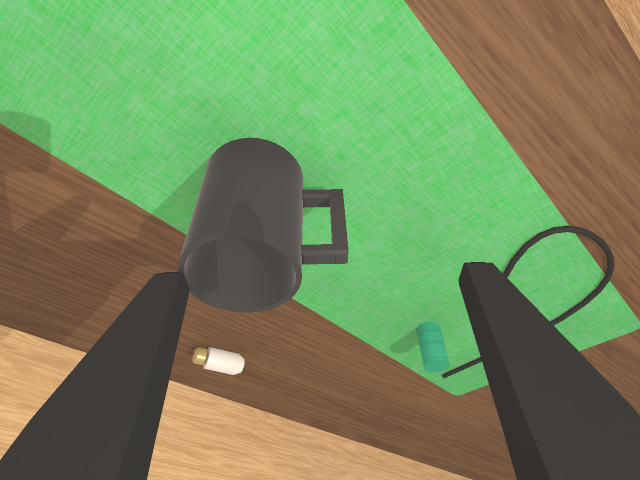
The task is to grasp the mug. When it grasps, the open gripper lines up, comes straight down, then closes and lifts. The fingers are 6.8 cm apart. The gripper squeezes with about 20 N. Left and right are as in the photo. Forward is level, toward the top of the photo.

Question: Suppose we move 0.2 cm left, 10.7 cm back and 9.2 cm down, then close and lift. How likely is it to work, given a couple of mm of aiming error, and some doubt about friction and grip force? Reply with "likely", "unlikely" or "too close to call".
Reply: too close to call

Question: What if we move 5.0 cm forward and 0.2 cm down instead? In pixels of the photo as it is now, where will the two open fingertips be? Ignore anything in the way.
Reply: (121, 78) and (528, 64)

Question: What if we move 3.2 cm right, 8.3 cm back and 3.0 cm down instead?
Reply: (317, 347) and (472, 342)

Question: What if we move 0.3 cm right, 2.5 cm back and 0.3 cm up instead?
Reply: (213, 344) and (452, 336)

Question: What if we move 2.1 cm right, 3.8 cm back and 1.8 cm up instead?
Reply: (276, 415) and (520, 407)

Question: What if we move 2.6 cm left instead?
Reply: (81, 281) and (356, 272)

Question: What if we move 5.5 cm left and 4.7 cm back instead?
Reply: (45, 375) and (255, 369)
